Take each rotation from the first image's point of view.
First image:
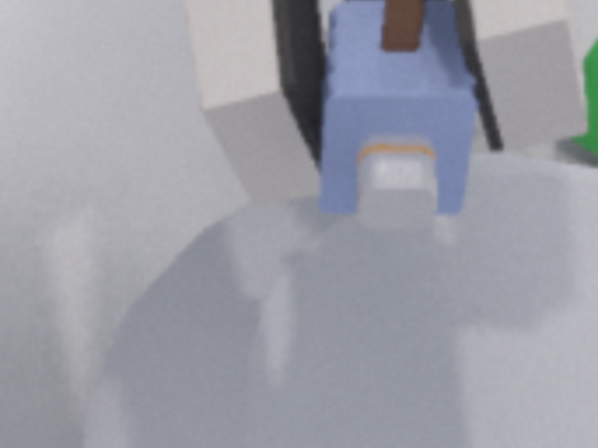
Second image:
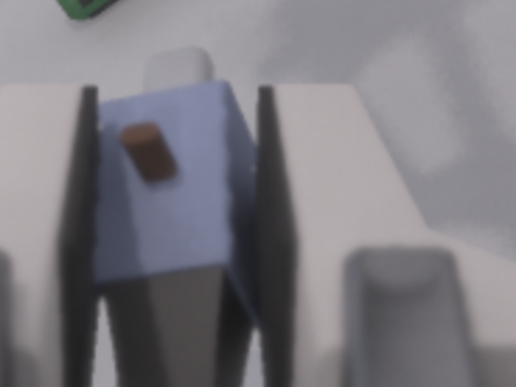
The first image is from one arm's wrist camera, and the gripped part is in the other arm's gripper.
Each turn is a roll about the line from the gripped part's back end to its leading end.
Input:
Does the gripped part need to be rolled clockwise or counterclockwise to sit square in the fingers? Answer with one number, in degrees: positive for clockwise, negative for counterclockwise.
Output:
-17

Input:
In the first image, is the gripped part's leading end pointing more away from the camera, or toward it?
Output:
toward

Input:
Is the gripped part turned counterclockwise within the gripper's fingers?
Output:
no
